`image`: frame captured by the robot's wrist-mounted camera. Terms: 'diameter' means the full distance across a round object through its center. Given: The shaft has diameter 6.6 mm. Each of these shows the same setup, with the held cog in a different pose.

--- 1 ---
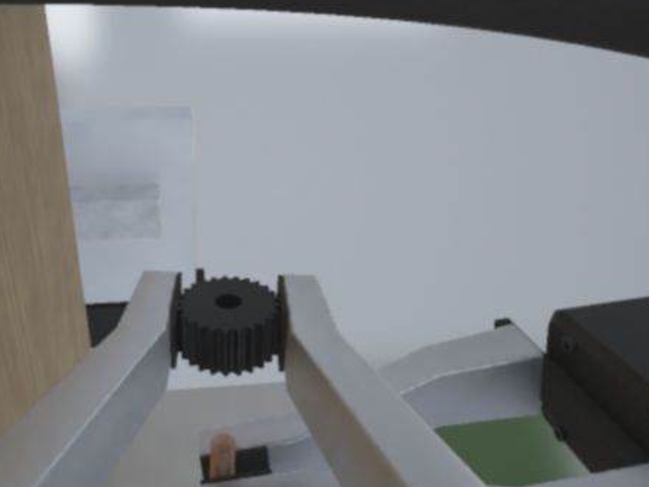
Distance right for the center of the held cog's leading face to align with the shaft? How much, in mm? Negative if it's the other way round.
-1
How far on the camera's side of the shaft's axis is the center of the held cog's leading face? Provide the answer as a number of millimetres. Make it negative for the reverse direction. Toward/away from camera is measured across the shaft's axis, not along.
-11
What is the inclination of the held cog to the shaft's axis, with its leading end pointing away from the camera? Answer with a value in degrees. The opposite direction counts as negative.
0.4
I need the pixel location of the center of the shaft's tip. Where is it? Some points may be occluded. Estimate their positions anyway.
(223, 442)
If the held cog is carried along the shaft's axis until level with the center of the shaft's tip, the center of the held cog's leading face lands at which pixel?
(226, 413)
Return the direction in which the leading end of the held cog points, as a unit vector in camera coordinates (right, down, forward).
[0.00, 0.94, 0.34]

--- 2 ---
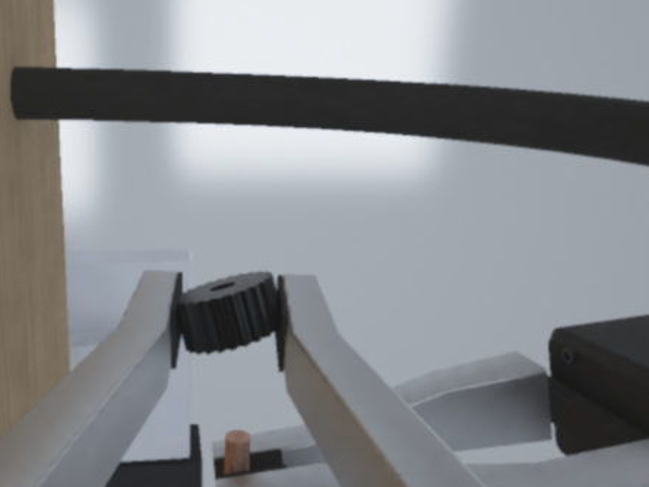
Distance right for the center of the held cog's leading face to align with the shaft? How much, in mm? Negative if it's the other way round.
1
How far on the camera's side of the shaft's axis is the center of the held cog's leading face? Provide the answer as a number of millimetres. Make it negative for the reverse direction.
-1
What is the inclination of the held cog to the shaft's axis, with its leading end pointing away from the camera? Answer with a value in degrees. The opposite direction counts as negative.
-2.8
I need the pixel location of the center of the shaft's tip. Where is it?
(237, 436)
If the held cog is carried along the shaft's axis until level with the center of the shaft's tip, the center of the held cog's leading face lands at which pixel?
(232, 434)
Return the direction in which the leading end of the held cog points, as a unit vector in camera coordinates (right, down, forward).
[0.26, 0.97, 0.01]

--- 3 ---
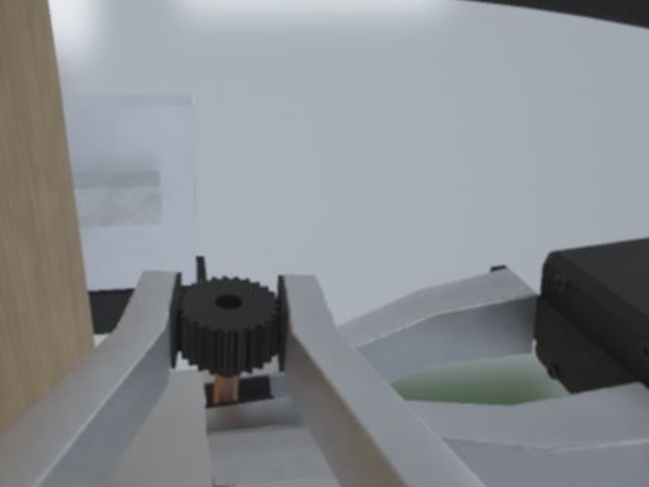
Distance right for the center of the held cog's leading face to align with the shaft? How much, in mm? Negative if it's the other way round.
0
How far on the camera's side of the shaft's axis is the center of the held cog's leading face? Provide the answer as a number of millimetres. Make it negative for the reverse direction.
0
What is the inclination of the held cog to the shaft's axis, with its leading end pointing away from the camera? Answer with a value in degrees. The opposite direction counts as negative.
0.0
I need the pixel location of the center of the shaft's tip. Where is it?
(226, 369)
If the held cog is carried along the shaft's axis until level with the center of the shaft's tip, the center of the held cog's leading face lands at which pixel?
(226, 369)
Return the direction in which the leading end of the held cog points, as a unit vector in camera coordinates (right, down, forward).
[-0.02, 0.94, 0.35]

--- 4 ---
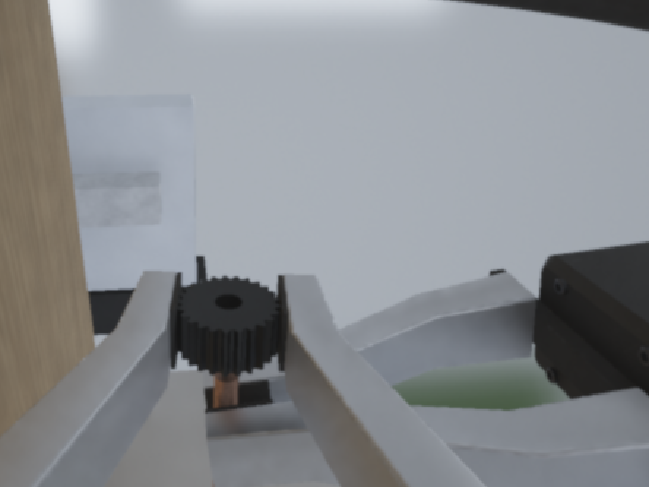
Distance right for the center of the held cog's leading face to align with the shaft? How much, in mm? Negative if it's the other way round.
0
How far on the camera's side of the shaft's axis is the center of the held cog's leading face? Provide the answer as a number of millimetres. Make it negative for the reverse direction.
0
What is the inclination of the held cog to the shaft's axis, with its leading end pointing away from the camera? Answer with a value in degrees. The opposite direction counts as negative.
0.0
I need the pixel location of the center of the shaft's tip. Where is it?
(226, 374)
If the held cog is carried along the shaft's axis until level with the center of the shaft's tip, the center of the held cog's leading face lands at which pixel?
(226, 374)
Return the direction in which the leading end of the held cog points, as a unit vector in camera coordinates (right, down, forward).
[-0.02, 0.94, 0.35]

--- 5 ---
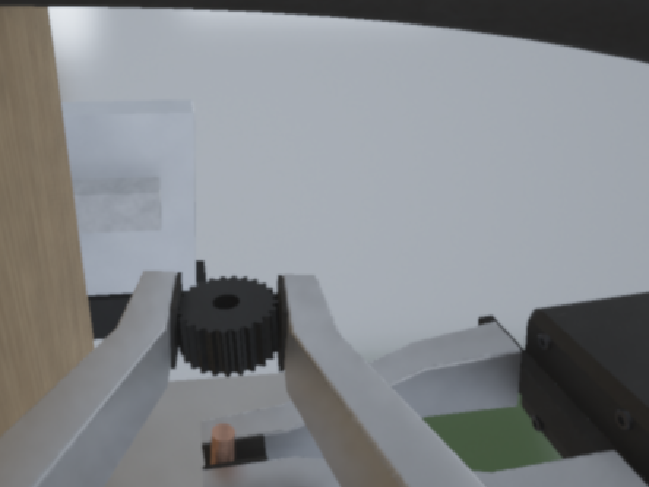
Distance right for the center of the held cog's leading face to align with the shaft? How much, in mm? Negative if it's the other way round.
-1
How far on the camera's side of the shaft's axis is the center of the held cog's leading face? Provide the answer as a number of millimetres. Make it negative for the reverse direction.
0
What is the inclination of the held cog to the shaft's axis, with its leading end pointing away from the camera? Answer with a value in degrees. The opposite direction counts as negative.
0.0
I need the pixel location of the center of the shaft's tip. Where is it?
(223, 432)
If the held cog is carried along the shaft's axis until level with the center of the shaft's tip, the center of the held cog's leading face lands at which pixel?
(227, 432)
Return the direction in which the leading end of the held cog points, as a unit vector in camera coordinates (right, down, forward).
[0.08, 0.94, 0.34]

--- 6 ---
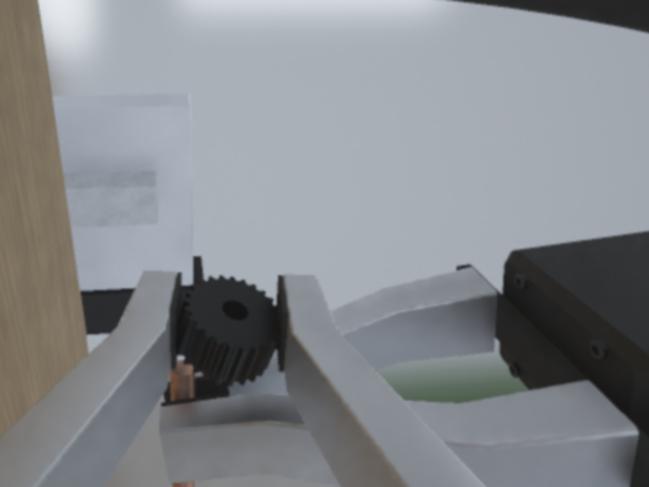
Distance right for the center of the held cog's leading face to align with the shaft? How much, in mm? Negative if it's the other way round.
-11
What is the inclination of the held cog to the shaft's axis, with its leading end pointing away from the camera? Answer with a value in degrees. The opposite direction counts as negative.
10.2
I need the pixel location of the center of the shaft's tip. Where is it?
(182, 367)
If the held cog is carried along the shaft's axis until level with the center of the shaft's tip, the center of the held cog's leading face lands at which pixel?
(221, 367)
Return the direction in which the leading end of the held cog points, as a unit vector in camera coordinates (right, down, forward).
[-0.27, 0.83, 0.48]

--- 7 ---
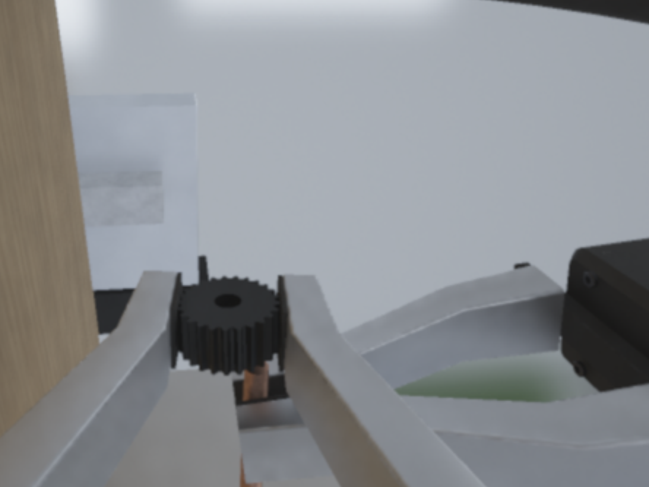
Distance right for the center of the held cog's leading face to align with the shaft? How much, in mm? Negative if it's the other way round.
8
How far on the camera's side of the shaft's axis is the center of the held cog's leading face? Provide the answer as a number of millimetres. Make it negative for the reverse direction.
0
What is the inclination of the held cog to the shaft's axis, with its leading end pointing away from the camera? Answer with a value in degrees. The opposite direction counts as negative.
-1.1
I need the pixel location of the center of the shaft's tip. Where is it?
(256, 366)
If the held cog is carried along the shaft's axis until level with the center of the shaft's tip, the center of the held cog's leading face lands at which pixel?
(228, 365)
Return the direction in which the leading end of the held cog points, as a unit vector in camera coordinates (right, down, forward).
[0.02, 0.94, 0.33]

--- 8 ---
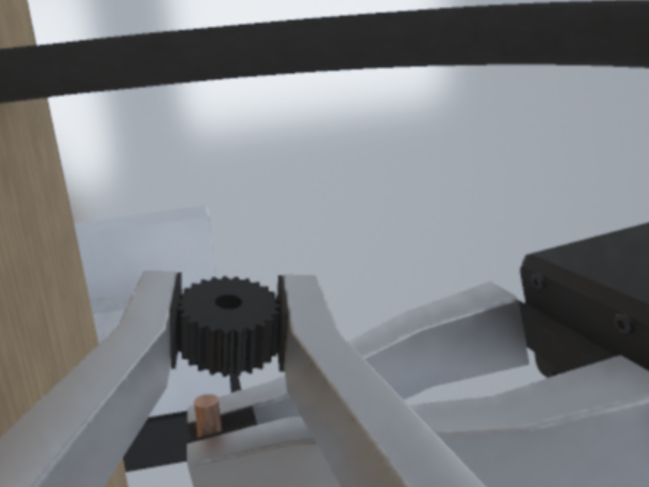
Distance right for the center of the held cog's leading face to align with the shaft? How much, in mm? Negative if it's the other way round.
-7
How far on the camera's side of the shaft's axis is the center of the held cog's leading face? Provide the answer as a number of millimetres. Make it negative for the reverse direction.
0
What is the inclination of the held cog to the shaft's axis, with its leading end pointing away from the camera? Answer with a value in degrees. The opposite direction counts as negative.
12.2
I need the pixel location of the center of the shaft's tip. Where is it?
(206, 400)
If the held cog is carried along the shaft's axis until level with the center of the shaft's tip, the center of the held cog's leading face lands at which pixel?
(233, 395)
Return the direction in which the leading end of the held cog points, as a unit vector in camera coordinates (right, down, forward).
[-0.02, 0.94, 0.35]
